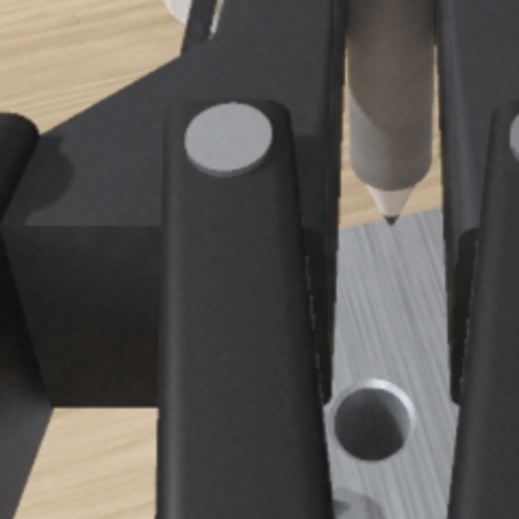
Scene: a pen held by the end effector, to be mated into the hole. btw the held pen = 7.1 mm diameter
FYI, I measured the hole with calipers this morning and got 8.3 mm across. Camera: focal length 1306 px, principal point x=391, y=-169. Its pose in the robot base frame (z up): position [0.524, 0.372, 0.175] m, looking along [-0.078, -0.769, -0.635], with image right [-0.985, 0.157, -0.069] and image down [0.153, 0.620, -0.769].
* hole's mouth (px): x=372, y=420
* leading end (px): x=391, y=222
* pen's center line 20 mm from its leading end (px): x=391, y=65
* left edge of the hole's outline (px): x=333, y=419
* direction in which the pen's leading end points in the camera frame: [0.00, 0.81, 0.59]
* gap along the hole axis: 37.5 mm
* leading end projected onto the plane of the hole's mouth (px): x=384, y=432
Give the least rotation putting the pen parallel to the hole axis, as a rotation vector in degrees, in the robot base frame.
[-2, -1, 0]
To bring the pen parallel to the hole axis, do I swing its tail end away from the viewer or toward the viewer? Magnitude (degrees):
toward, 2°
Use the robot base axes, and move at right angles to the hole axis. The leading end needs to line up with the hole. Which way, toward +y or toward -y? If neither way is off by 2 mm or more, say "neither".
neither
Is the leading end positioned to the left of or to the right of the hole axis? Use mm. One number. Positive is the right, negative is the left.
1.3
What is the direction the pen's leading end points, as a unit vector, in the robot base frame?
[0.08, 0.05, -1.00]
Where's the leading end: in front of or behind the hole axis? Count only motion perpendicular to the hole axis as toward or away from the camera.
in front
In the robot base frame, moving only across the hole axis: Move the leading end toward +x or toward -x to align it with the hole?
+x
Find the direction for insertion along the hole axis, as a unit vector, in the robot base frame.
[0.09, 0.01, -1.00]
